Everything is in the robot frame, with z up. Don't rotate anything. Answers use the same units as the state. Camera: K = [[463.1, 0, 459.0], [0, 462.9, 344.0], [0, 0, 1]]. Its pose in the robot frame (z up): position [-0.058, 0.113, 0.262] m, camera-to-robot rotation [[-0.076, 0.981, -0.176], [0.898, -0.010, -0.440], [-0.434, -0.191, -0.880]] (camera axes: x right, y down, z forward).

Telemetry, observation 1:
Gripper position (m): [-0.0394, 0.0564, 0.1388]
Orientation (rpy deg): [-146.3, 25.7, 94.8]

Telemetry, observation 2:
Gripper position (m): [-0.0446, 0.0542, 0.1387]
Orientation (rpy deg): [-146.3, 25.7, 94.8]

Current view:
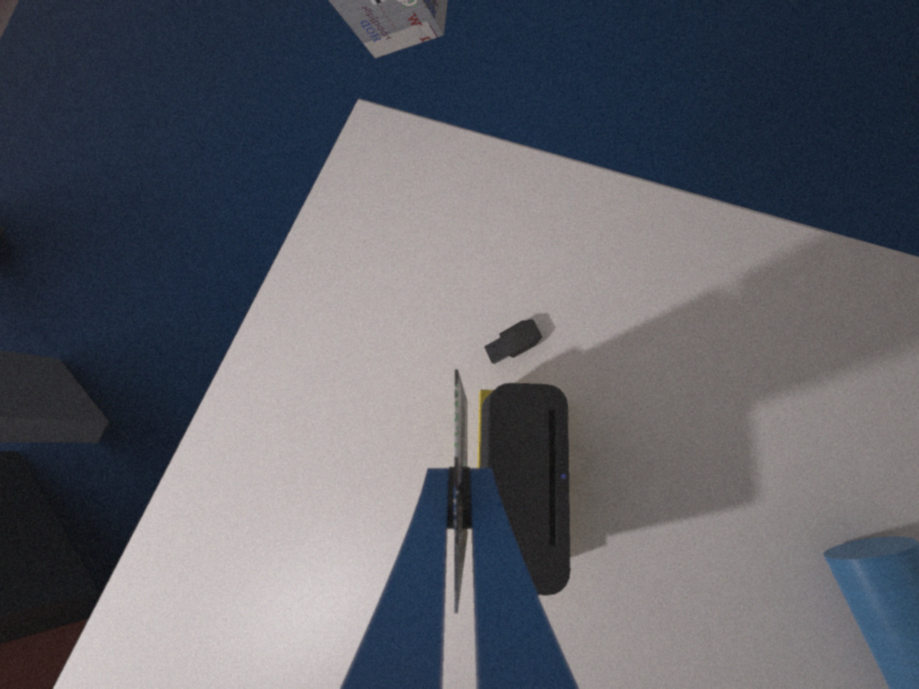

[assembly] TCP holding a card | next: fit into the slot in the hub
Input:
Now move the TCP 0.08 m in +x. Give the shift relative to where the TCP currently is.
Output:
[0.0800, 0.0000, 0.0000]
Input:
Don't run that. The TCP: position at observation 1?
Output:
[-0.0394, 0.0564, 0.1388]
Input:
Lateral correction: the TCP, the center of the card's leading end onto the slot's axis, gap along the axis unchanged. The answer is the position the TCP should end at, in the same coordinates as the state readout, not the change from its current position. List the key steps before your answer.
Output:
Now at [-0.0446, 0.0542, 0.1387]
Move by [0.0016, 0.0331, -0.0171]
x: -0.0446 + 0.0016 = -0.0430
y: 0.0542 + 0.0331 = 0.0873
z: 0.1387 - 0.0171 = 0.1216
Answer: [-0.0430, 0.0873, 0.1216]
